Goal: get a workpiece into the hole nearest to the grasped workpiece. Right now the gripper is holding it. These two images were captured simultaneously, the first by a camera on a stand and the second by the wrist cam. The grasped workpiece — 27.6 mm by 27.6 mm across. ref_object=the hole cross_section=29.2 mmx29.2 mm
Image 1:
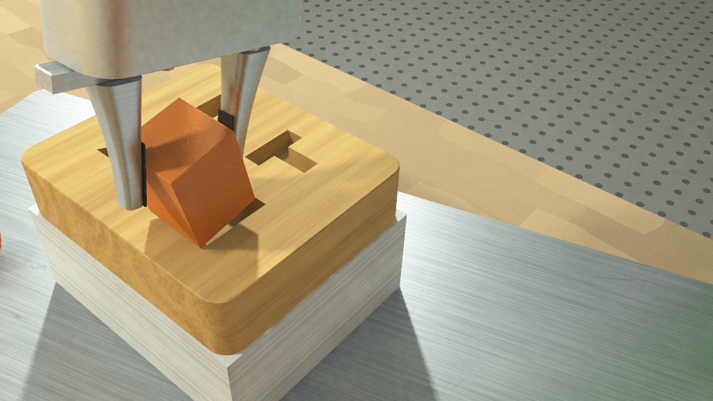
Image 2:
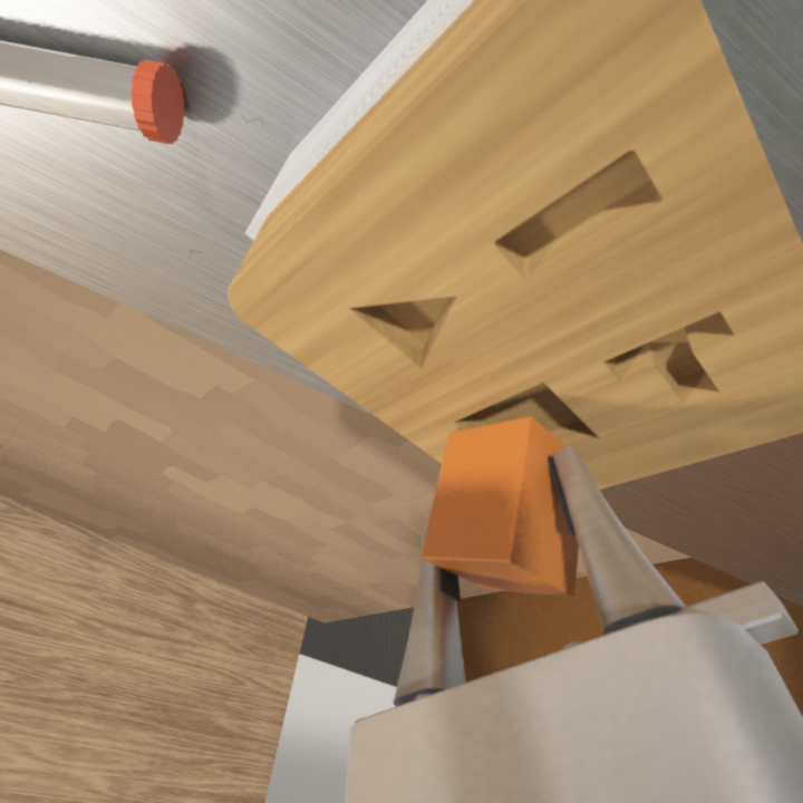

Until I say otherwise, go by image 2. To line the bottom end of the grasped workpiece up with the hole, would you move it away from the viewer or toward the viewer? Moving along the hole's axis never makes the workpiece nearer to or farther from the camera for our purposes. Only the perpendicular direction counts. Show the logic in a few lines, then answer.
Image 2: leading end at (516, 446), hole at (526, 430)
Image 1: leading end at (203, 205), hole at (210, 206)
Let g be the gap along the axis, d the offset away from image 2's camera, and s the offset to the right in image 2
s ≈ -2.9 mm
In image 2 it looks 4.6 mm out along the axis: 0.8 g + 0.6 d + 0.01 s = 4.6
In image 1 it looks 0.8 mm out along the axis: 0.75 g - 0.66 d + 0.04 s = 0.8
Solving: g = 3.7 mm, d = 2.8 mm
Final answer: toward
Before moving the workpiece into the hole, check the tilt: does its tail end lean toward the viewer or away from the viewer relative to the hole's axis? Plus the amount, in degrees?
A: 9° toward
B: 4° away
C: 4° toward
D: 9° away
D
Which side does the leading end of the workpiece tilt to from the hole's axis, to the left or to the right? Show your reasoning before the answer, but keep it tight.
Leading end at (516, 446)
30 mm back along its center line: (500, 550)
If it were straight, that would be at (518, 546)
The difference has a component of 19.0 px to the left
At about 4.05 px/mm, that's 19.0 / 4.05 = 4.7 mm
Its tail end leans asin(4.7 / 30) = 9° that way, so its leading end points to the right
Final answer: right
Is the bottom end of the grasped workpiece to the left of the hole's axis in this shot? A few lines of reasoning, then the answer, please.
Leading end at (516, 446), hole at (526, 430)
Gap along the axis ≈ 3.7 mm
Pushed straight in, it lands at (516, 436)
Its miss has a component of 10.3 px to the left
Scale that way ≈ 3.58 px/mm
Offset = 10.3 / 3.58 = 2.9 mm
Final answer: yes
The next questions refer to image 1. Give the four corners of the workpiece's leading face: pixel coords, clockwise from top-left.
(150, 211), (205, 165), (255, 199), (200, 249)
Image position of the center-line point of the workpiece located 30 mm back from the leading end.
(180, 151)
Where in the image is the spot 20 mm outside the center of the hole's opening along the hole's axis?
(204, 164)
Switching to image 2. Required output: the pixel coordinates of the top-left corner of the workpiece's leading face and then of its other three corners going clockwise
(449, 431), (531, 415), (585, 462), (504, 471)
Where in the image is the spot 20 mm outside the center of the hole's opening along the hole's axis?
(528, 492)
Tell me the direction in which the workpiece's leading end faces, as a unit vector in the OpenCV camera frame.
[0.24, -0.85, 0.46]
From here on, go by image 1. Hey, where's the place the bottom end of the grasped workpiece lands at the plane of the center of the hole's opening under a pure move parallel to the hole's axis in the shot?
(204, 212)
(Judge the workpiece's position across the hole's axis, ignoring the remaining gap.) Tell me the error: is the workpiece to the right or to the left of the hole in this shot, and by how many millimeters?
To the left, 2.7 millimeters
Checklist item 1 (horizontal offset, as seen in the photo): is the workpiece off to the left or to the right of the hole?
Left
